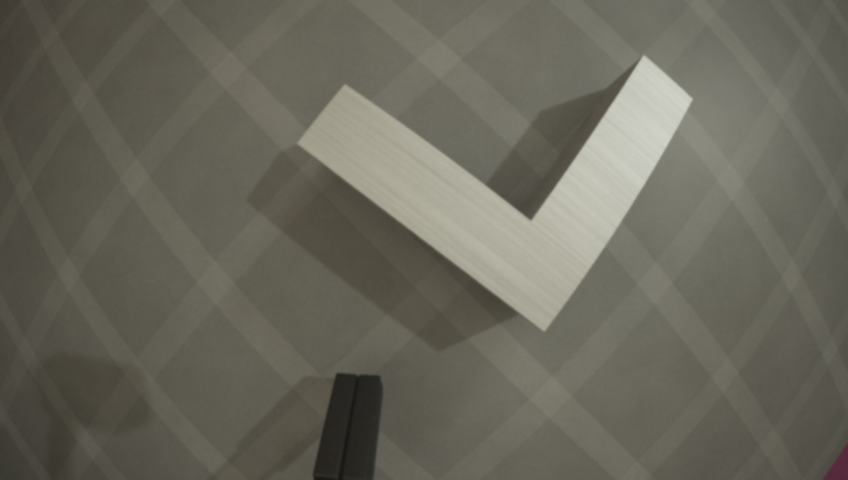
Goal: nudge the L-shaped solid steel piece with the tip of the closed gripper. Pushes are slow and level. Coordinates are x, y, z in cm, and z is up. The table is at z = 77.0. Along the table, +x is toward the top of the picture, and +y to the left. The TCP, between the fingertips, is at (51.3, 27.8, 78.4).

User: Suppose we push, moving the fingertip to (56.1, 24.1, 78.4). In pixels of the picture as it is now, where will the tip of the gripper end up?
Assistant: (481, 233)

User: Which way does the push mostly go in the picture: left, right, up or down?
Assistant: up

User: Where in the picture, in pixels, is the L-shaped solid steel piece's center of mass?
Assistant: (515, 187)

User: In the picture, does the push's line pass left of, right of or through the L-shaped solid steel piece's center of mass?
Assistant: Through it

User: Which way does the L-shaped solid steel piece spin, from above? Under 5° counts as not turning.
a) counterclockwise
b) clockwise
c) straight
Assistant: c
